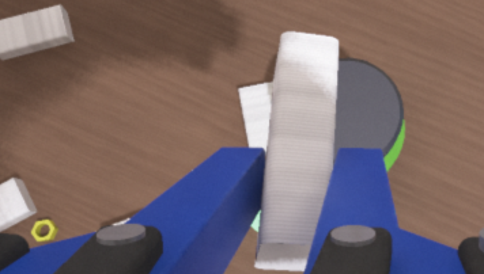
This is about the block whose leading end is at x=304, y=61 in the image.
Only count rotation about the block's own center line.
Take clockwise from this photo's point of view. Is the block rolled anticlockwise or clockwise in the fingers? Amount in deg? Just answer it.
clockwise, 13 deg
